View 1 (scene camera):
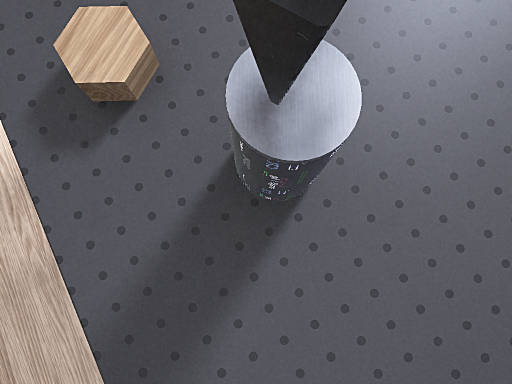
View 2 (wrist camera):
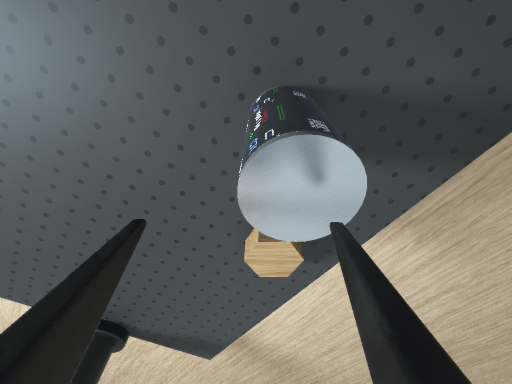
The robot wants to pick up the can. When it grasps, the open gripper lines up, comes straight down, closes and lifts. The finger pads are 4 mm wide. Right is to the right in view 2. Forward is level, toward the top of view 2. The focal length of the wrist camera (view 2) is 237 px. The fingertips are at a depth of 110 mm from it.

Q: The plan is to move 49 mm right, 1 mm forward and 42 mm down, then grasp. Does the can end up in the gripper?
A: No.

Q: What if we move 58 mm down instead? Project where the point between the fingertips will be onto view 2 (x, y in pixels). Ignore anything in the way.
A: (244, 165)
